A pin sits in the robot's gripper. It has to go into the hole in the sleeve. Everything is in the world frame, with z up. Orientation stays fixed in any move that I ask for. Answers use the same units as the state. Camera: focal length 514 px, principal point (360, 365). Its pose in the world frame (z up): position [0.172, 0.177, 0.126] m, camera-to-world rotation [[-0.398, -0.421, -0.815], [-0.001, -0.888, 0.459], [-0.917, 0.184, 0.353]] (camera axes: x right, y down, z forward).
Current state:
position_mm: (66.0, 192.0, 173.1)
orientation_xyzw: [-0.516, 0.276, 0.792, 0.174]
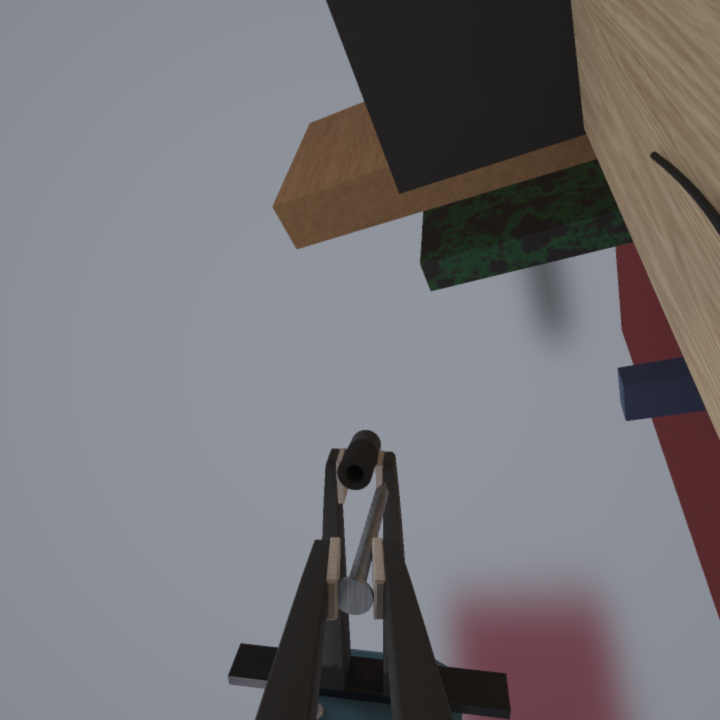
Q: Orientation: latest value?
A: [-0.516, 0.276, 0.792, 0.174]
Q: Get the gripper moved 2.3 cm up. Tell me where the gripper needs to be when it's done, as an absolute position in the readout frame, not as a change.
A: (66.0, 192.0, 196.1)
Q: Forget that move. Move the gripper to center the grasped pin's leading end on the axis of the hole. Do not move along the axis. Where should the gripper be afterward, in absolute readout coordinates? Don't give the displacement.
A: (68.5, 192.5, 181.9)
